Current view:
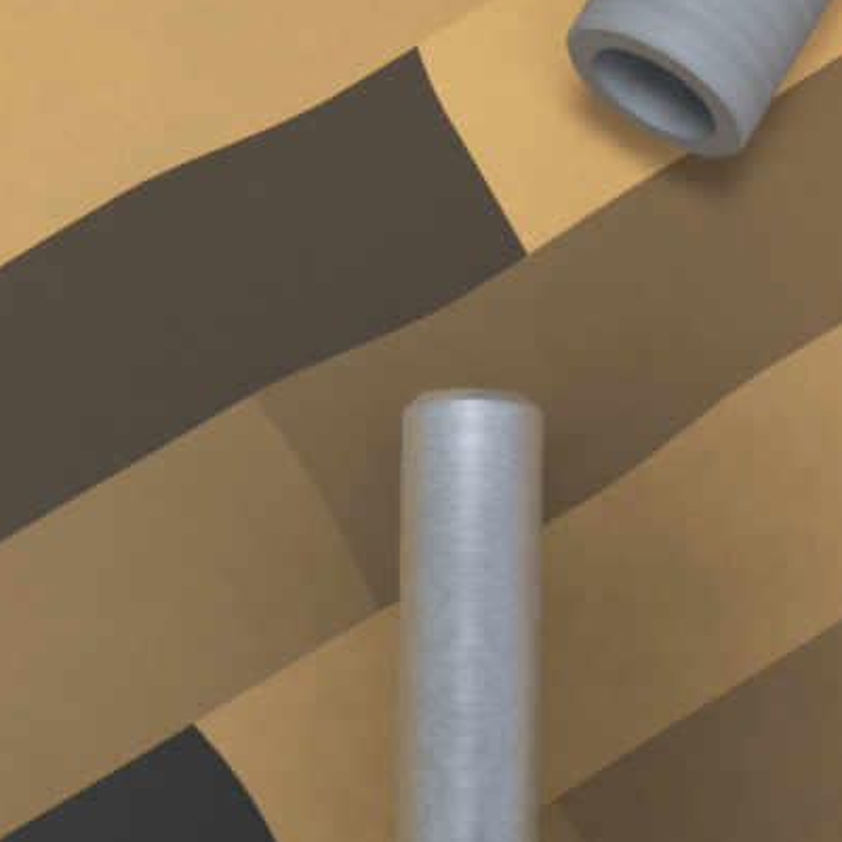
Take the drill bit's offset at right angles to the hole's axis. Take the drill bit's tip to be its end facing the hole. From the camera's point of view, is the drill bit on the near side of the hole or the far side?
The near side.
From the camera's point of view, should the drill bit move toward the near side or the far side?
Toward the far side.
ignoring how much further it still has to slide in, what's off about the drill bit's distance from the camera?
it's too close
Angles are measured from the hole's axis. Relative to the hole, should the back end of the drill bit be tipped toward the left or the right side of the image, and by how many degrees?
Toward the left side, 29.8 degrees
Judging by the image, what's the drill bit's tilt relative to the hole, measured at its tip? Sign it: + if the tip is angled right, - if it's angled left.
-29.8°
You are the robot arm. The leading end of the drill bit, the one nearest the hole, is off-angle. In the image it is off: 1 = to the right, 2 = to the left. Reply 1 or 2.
2
